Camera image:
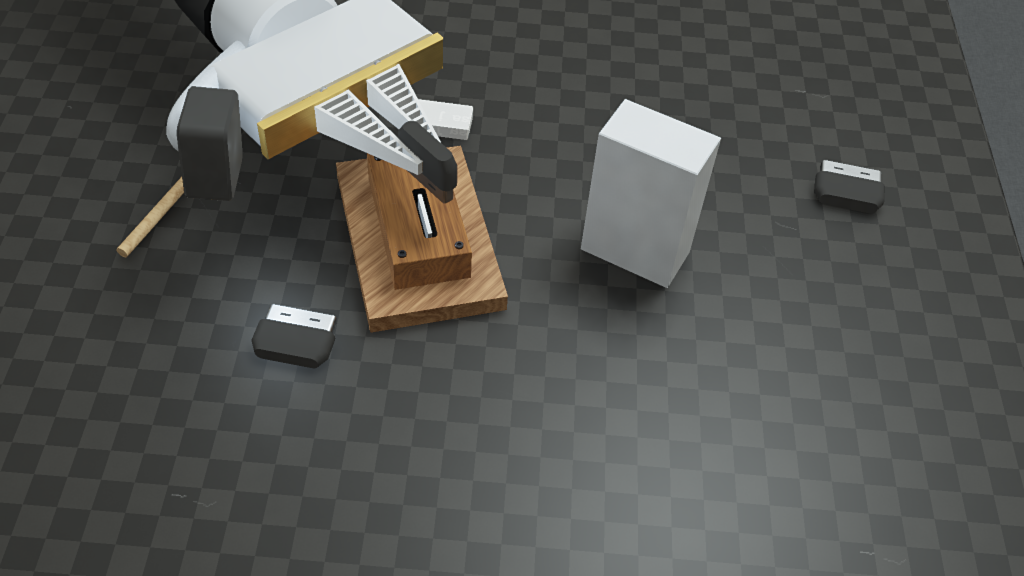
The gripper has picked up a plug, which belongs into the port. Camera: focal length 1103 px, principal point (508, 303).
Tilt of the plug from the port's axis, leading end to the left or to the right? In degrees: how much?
0.0°
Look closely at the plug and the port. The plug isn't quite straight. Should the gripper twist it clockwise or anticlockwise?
clockwise
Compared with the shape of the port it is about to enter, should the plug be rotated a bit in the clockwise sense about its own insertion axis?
Yes
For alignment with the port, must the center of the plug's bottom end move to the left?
Yes
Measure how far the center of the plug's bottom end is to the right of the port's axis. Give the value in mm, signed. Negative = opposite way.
2
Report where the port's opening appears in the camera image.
(424, 212)
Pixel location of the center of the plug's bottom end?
(427, 182)
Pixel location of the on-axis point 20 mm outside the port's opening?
(424, 186)
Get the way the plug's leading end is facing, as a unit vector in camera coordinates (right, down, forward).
[-0.05, 0.61, 0.79]
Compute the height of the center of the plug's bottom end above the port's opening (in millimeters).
24 mm
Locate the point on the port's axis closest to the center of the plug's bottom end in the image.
(424, 180)
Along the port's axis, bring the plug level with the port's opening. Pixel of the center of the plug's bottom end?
(428, 214)
